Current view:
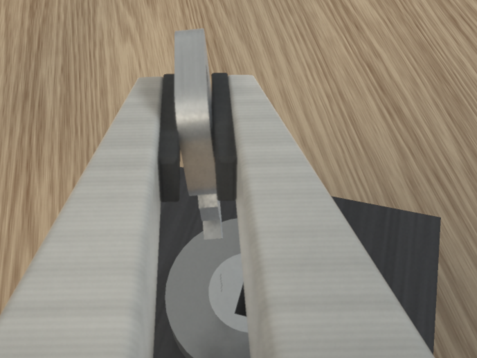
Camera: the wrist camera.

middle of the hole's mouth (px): (251, 290)
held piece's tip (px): (214, 232)
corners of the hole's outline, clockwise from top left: (248, 264), (267, 268), (254, 319), (234, 313)
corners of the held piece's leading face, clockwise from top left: (205, 225), (221, 224), (222, 238), (206, 239)
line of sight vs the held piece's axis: 33°
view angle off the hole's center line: 28°

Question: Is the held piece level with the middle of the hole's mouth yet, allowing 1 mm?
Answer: no
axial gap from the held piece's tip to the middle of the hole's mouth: 11.2 mm
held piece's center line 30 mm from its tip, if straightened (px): (195, 104)
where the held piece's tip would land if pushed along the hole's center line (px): (218, 266)
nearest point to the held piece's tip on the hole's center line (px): (249, 256)

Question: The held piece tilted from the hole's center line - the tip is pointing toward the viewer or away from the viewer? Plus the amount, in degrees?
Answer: 0°

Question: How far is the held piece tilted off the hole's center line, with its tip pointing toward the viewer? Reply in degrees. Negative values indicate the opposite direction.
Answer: 0

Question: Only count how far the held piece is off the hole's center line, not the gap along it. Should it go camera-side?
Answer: Yes.

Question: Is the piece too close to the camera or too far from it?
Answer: Too far

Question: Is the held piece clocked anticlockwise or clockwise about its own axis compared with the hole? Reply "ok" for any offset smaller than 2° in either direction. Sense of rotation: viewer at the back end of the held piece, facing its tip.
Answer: anticlockwise

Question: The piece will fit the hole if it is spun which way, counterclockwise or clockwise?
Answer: clockwise
